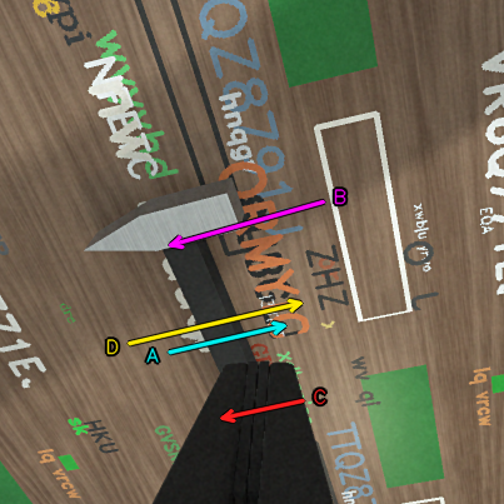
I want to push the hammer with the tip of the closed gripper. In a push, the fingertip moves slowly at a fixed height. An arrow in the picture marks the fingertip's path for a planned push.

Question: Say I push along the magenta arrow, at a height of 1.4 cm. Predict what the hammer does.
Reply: It slides along with almost no turn.
